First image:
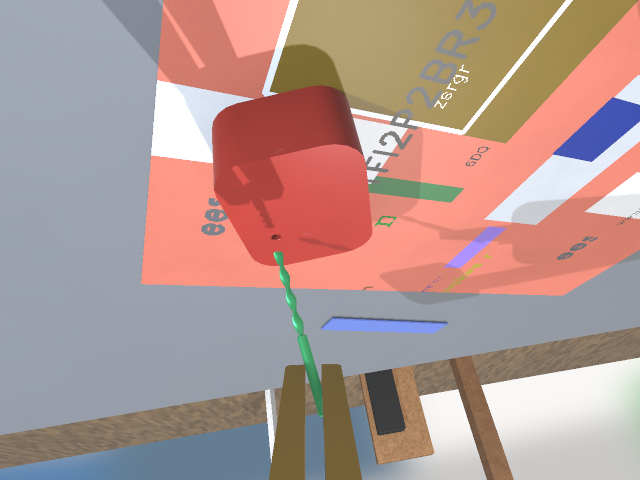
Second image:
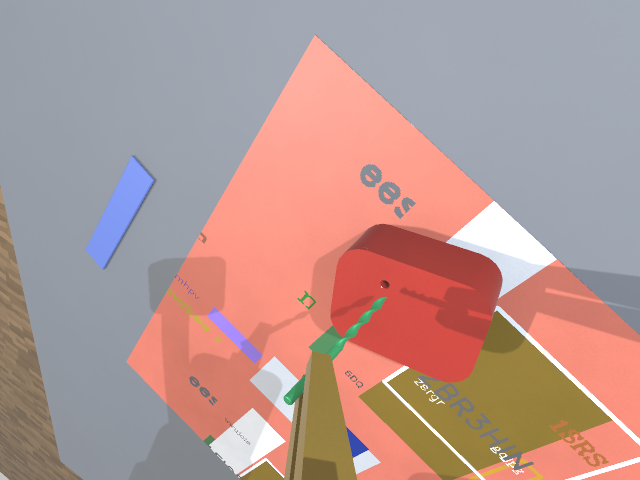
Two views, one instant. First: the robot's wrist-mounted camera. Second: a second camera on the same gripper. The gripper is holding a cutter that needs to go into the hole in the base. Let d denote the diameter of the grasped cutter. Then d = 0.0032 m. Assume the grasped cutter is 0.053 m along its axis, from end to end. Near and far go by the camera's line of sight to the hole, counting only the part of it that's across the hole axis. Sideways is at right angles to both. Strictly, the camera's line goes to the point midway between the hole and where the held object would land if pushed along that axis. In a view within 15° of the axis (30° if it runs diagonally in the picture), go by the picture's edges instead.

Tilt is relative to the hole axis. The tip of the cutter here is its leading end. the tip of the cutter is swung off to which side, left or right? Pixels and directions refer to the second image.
right
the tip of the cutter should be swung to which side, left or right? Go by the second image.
left
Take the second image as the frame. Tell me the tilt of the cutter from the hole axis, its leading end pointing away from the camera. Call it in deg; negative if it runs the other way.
-9
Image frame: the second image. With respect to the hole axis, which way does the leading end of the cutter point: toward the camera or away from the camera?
toward
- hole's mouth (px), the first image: [276, 237]
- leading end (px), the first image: [277, 252]
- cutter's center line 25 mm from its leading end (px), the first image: [298, 323]
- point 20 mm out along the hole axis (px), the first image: [282, 289]
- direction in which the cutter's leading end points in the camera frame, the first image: [-0.29, -0.87, 0.40]
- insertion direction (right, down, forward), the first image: [-0.16, -0.83, 0.53]
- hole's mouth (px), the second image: [384, 284]
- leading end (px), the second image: [383, 298]
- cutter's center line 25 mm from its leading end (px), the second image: [343, 341]
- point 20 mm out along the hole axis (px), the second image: [363, 313]
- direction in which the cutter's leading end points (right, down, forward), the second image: [0.60, -0.45, 0.66]
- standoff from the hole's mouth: 8 mm
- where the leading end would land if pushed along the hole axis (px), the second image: [391, 288]
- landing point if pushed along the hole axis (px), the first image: [275, 233]
